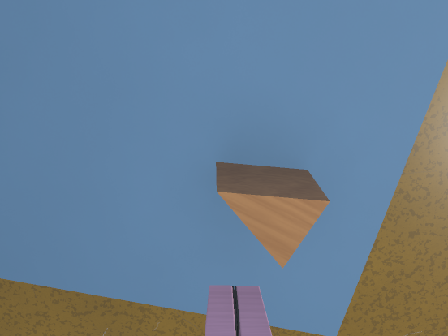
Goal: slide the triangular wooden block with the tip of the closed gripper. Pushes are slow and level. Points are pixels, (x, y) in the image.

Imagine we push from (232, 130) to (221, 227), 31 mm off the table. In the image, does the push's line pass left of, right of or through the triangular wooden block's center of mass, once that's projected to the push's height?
Left of it

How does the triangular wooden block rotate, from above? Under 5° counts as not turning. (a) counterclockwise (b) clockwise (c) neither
a
